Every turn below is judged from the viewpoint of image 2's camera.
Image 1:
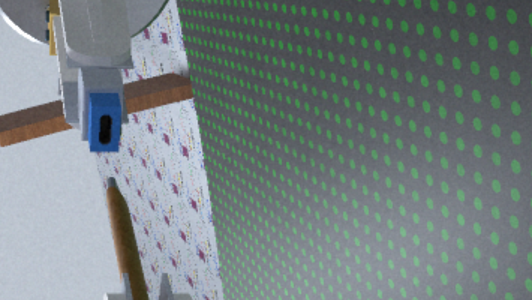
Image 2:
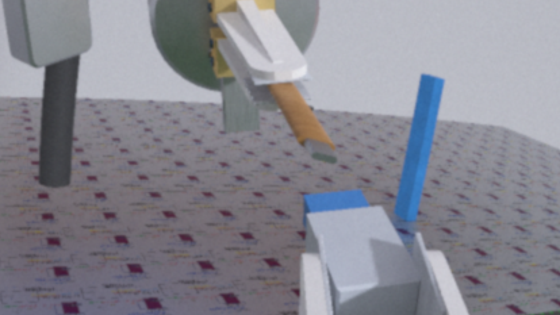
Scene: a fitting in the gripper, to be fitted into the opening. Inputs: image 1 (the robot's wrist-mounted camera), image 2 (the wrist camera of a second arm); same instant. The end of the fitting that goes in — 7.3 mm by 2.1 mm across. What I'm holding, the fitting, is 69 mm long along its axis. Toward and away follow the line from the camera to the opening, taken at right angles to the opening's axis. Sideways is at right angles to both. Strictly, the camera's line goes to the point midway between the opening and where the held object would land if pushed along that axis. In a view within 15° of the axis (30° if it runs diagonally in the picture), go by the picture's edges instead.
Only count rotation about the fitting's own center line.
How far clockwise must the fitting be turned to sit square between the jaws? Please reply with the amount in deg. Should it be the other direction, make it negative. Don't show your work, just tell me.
-22
